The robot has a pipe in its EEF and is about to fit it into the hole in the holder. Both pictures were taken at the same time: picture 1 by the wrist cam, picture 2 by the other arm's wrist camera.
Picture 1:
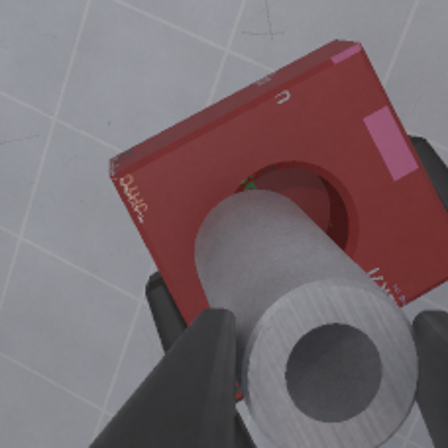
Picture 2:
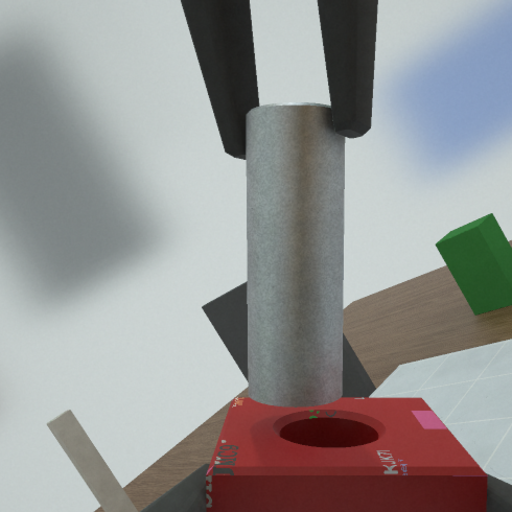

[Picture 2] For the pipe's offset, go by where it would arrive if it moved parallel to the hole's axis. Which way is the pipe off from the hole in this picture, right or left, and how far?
Left, 10.0 mm
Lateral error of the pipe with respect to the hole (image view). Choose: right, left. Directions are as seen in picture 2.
Left
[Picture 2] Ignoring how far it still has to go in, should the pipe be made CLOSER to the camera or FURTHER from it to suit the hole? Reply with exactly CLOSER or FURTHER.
CLOSER
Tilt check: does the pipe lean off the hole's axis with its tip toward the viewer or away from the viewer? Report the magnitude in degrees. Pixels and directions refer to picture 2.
0°
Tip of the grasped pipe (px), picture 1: (255,250)
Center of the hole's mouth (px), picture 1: (291,230)
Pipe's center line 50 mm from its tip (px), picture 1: (296,315)
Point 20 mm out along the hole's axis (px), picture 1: (308,249)
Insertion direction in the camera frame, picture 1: [-0.15, 0.03, 0.99]
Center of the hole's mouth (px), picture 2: (328,426)
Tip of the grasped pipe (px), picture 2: (295,393)
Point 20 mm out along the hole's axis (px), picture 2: (329,359)
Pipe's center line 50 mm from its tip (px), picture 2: (295,221)
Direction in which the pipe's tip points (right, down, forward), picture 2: [0.00, 0.99, 0.11]
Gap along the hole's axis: 9.4 mm
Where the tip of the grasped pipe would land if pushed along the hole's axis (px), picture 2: (295,423)
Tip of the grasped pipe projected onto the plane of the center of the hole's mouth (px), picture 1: (249,241)
